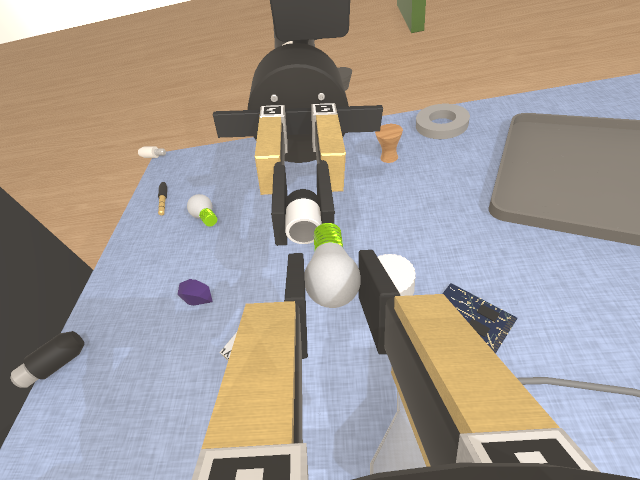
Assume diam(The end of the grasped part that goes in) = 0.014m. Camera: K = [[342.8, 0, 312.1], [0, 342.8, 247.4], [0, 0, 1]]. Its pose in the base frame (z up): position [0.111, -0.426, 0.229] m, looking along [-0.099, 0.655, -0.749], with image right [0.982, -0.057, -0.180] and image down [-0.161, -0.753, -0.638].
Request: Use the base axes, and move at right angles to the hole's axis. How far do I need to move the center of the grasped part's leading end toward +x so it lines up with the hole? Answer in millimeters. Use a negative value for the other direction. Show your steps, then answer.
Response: Move to the right ≈ -11.5 mm, along [0.99, -0.01, -0.12]
Move away from the viewer ≈ -1.1 mm, along [-0.12, -0.04, -0.99]
x: -11.5 × 0.99 + -1.1 × -0.12 = -11.3 mm
Answer: -11.3
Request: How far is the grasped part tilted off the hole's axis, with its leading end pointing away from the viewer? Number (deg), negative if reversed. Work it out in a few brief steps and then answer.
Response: If it were straight, the grasped part would be seen about 44° from end-on
It's seen about 44° from end-on
Its tail end leans 44 - 44 = 0°
Answer: 0
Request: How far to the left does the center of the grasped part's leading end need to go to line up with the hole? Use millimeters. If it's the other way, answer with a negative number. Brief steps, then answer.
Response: Leading end at (327, 232), hole at (303, 231)
Gap along the axis ≈ 0.4 mm
Pushed straight in, it lands at (327, 231)
Its miss has a component of 23.1 px to the right
Scale that way ≈ 2.0 px/mm
Offset = 23.1 / 2.0 = 11.6 mm
Answer: 11.6
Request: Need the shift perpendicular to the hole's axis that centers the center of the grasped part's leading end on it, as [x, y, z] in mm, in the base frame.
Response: [-11.3, 0.1, 2.5]
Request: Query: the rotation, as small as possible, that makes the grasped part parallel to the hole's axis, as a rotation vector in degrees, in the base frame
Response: [0, 0, 0]
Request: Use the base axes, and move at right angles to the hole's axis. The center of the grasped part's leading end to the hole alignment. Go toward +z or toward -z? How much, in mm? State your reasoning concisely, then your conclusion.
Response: Move to the right ≈ -11.5 mm, along [0.99, -0.01, -0.12]
Move away from the viewer ≈ -1.1 mm, along [-0.12, -0.04, -0.99]
z: -11.5 × -0.12 + -1.1 × -0.99 = 2.5 mm
Answer: +z, 2.5 mm
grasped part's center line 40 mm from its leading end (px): (334, 298)
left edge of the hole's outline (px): (289, 233)
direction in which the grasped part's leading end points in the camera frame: [-0.04, -0.73, 0.69]
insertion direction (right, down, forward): [-0.05, -0.73, 0.69]
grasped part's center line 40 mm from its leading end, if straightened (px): (334, 298)
